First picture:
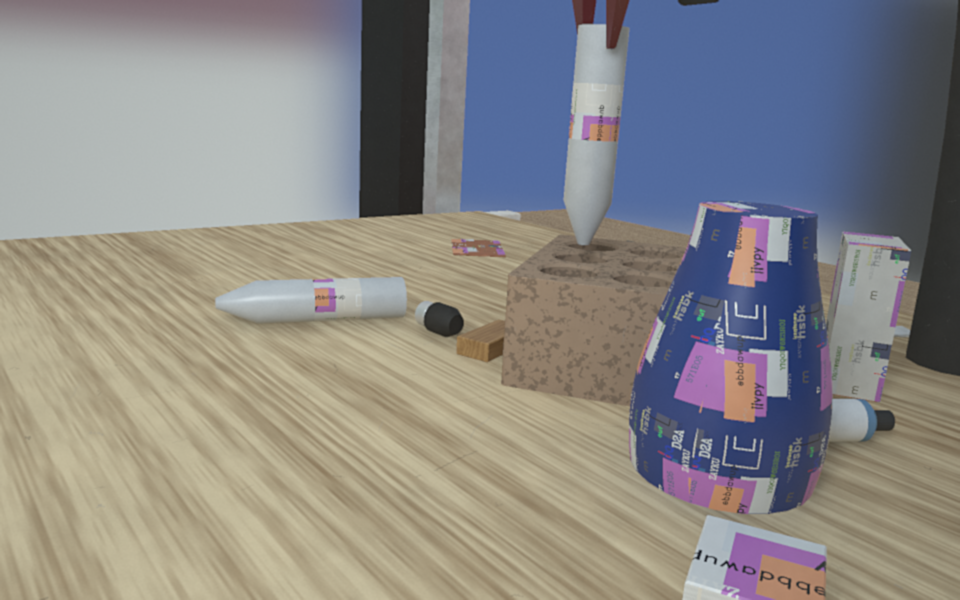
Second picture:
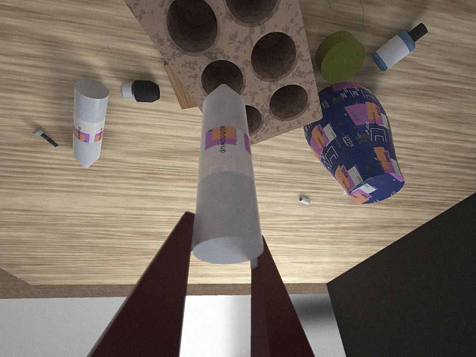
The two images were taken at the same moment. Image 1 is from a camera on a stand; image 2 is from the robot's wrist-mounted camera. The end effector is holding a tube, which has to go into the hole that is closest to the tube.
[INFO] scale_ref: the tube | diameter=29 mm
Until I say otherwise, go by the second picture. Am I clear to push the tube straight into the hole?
Yes. It's lined up and straight, so guide it straight in.
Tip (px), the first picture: (583, 243)
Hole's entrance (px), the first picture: (581, 256)
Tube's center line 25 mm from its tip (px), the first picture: (587, 203)
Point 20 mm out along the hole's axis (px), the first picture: (584, 224)
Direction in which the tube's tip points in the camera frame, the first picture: [-0.06, 0.96, 0.26]
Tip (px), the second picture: (223, 88)
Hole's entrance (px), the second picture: (222, 82)
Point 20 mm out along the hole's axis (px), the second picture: (222, 97)
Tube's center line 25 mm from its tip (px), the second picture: (224, 107)
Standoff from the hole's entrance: 8 mm
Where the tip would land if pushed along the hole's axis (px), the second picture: (223, 82)
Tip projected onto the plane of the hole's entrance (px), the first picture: (582, 257)
